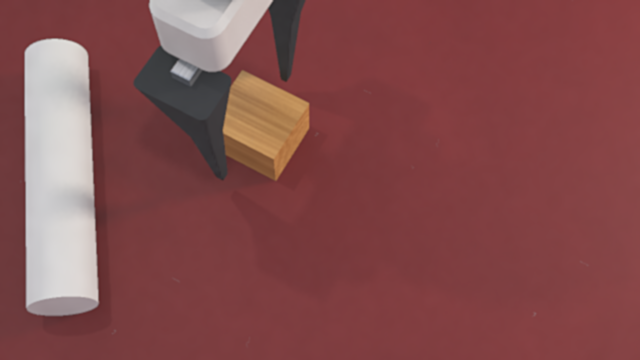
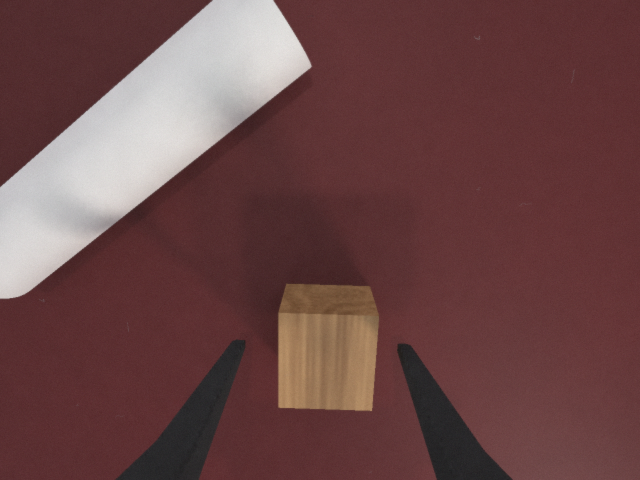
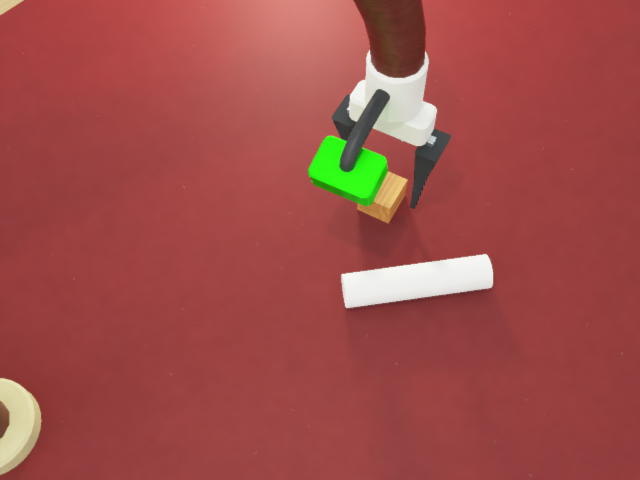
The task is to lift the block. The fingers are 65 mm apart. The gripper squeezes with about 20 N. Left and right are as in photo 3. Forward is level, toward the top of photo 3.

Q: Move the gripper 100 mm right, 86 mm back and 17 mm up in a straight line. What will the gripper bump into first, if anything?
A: The block
